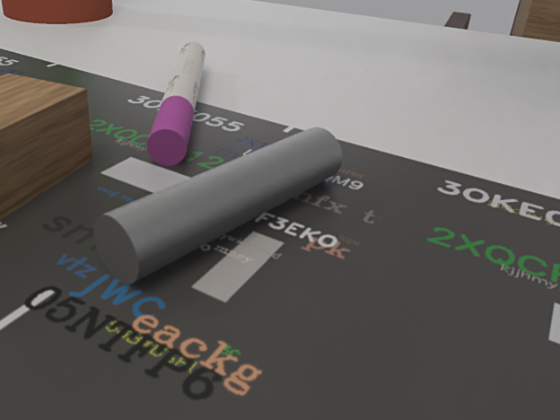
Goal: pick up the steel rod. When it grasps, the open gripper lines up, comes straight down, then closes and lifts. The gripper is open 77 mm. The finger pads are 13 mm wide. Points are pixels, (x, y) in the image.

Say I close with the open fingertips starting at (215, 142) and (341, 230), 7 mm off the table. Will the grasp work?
Yes.
